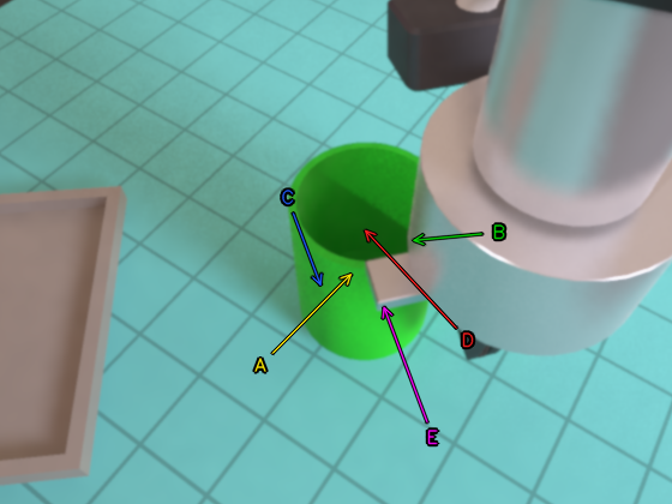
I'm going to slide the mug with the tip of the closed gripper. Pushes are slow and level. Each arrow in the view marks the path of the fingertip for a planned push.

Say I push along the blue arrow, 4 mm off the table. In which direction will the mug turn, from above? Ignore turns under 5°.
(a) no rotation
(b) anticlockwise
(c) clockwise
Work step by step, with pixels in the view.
The push goes from [293, 213] to [320, 284].
In the view, it goes mostly down.
The center of mass is at [375, 256]. Projected to the push's height, it's at [373, 291].
The push's line passes left of the center of mass.
Pushing down, left of the center of mass, turns it counterclockwise.
Answer: b
